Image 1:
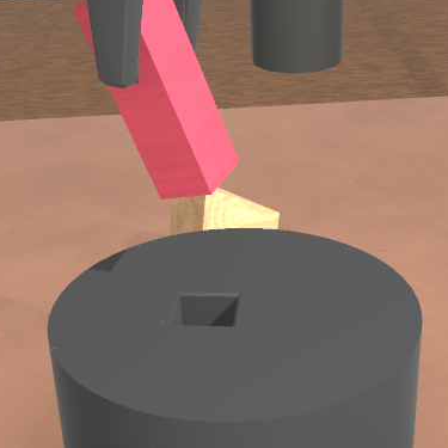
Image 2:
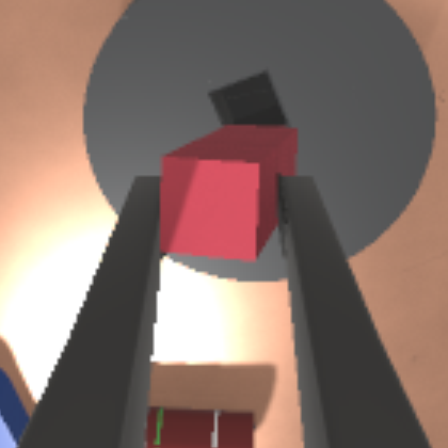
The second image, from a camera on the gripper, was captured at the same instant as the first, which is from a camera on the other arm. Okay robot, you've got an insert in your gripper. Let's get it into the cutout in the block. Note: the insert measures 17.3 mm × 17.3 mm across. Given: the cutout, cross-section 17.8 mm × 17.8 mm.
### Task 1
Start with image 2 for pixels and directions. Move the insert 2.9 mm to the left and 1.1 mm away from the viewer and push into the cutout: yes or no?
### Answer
No. Tilt the insert's rear end 10 deg to the right and 16 deg away from the viewer, pivoting on its leading end. Twist it 22 deg anticlockwise, as seen from its rear end. Then make that move, and push it straight in.
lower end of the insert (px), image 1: [200, 180]
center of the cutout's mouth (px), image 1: [205, 308]
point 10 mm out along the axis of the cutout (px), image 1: [203, 279]
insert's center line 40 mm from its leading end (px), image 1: [143, 50]
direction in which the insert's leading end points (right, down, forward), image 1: [0.35, 0.80, 0.49]
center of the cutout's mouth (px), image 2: [249, 108]
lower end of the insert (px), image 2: [261, 160]
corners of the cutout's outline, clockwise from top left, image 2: [210, 93], [266, 72], [287, 124], [233, 143]
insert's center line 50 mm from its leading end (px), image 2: [217, 200]
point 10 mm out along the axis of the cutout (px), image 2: [249, 120]
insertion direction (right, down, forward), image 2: [0.03, -0.29, 0.96]
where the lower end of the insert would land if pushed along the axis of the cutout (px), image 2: [259, 105]
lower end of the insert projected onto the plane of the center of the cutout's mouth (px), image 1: [206, 303]

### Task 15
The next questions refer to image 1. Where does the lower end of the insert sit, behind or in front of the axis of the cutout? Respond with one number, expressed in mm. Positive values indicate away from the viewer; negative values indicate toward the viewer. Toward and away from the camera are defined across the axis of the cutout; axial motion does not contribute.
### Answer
3.1

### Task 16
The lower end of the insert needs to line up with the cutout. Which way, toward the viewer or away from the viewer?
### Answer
toward

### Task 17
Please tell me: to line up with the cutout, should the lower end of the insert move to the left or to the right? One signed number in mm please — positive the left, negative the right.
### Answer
0.4

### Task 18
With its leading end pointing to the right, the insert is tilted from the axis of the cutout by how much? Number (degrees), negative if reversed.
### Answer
19

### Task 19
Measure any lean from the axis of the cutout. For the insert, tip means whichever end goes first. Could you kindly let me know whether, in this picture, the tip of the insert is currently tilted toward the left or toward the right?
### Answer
The tip is tilted toward the right.
